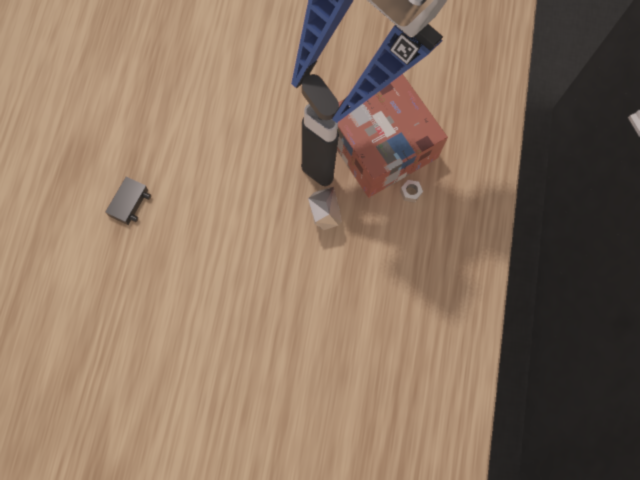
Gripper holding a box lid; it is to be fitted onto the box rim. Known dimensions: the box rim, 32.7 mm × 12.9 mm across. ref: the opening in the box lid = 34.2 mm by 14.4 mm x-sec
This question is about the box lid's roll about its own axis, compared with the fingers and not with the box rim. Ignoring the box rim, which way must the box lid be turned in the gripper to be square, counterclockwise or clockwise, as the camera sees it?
It must be turned counterclockwise in the gripper.

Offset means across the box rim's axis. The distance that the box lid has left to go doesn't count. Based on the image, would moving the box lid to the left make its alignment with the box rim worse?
Yes

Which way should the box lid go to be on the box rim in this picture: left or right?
right

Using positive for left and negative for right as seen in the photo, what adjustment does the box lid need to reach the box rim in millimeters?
-2 mm

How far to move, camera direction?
4 mm toward the camera.

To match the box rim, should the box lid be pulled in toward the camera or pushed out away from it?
Pulled in

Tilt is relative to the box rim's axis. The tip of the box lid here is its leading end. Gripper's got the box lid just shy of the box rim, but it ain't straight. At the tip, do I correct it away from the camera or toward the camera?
Toward

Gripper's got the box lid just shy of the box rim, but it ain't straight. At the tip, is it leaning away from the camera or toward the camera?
Away

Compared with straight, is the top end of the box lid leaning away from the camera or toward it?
Toward

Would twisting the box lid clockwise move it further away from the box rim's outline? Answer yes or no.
Yes

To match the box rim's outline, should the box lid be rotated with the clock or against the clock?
against
